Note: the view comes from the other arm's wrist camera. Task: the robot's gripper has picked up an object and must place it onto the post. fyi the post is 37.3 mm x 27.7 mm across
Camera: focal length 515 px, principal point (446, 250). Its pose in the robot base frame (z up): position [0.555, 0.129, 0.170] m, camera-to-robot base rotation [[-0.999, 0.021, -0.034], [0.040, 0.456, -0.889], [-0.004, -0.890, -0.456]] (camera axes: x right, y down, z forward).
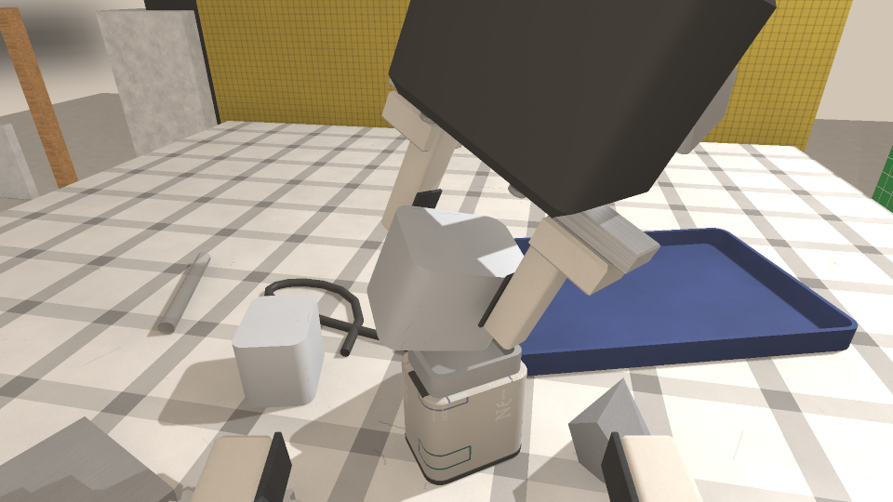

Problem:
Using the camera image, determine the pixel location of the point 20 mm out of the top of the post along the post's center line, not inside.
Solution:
(464, 299)
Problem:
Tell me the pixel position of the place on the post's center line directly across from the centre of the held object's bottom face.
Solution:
(464, 306)
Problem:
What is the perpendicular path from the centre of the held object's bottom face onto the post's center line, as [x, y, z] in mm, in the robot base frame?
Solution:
[-13.1, -5.1, 0.0]
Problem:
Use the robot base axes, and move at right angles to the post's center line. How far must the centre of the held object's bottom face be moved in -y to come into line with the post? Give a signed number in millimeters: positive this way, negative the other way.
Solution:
5.1
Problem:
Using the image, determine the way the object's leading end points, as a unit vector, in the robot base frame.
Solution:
[0.35, -0.17, -0.92]
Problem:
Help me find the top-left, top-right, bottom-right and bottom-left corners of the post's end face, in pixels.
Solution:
(404, 337), (489, 313), (526, 352), (432, 381)
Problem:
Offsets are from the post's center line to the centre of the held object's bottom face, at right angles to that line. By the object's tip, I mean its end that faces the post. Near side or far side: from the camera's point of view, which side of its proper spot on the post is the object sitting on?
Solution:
Near side
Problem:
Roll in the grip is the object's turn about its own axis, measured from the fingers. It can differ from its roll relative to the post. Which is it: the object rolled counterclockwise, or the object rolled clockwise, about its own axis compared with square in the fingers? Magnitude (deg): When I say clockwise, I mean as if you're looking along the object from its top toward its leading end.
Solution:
26° clockwise
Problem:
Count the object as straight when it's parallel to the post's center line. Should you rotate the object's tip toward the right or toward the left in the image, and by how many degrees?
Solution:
Toward the right, 21°
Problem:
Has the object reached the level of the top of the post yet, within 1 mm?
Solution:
No
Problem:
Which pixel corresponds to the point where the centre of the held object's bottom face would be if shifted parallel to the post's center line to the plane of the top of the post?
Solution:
(428, 354)
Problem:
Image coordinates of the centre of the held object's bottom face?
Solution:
(427, 315)
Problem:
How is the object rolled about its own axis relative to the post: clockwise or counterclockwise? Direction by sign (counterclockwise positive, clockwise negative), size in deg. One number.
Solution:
-6
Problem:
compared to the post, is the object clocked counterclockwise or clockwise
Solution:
clockwise
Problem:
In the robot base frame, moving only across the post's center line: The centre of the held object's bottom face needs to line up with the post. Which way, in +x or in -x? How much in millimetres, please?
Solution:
13.1 mm -x
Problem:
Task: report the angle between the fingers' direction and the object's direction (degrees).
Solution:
0
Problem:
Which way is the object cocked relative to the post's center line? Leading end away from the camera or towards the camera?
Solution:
Away
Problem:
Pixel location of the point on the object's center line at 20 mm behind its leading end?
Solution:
(448, 274)
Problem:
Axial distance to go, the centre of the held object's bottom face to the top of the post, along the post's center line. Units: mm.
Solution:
16.8 mm
